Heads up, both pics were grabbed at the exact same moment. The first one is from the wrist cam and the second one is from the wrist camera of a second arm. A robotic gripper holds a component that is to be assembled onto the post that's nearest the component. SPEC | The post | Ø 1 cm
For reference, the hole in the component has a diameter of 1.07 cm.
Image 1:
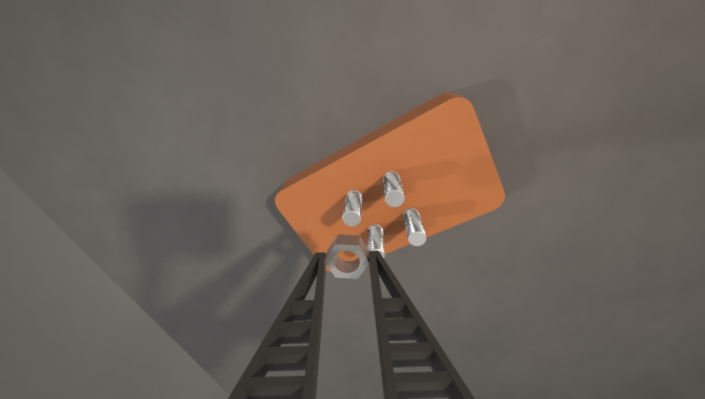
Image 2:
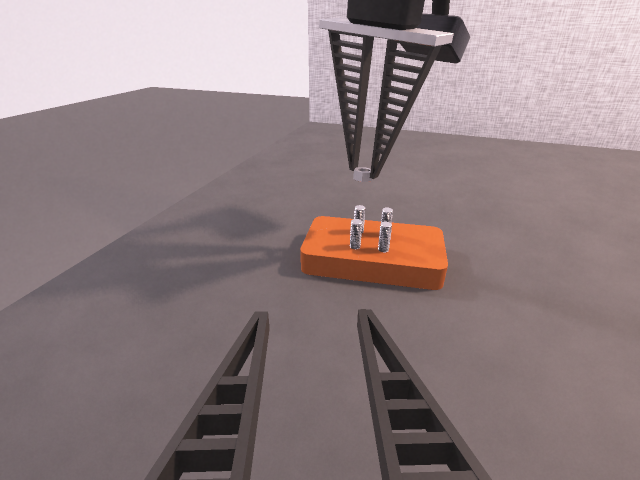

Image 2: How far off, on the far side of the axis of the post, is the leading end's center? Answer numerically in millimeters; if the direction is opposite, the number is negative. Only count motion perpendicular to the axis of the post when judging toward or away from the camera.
0

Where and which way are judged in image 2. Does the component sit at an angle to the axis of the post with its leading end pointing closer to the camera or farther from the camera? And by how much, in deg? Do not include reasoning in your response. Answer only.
5° closer

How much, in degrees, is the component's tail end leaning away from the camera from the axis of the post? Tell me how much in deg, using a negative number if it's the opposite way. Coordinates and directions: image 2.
5
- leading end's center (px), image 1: (348, 250)
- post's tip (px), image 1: (351, 219)
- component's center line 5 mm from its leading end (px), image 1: (347, 257)
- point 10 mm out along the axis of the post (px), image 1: (350, 229)
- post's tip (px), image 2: (360, 207)
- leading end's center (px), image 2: (362, 179)
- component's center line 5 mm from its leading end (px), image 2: (363, 173)
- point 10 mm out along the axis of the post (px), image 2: (360, 197)
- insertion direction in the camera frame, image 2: [0.00, 0.85, 0.52]
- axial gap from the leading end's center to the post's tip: 27 mm
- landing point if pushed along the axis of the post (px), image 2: (361, 207)
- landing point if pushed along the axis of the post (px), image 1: (352, 218)
